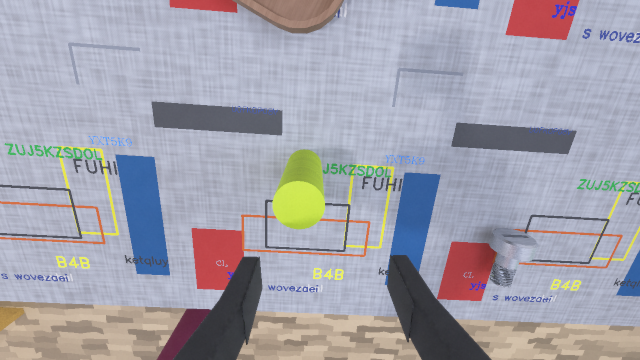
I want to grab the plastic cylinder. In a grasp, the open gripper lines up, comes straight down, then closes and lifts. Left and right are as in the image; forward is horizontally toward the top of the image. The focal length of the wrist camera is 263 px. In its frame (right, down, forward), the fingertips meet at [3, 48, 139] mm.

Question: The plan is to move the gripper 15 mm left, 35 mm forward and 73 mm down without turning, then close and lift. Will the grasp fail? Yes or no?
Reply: No

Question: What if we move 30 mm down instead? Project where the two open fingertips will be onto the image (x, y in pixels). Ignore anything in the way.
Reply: [269, 241] and [375, 241]

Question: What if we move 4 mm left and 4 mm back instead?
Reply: [253, 279] and [379, 277]

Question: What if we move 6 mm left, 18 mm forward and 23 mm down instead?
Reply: [257, 220] and [371, 220]

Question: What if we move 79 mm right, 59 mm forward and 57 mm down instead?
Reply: [391, 141] and [491, 141]

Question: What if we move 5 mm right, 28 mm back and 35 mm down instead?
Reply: [281, 273] and [379, 272]

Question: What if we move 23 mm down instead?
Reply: [268, 248] and [378, 247]

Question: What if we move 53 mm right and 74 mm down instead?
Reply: [345, 211] and [429, 210]
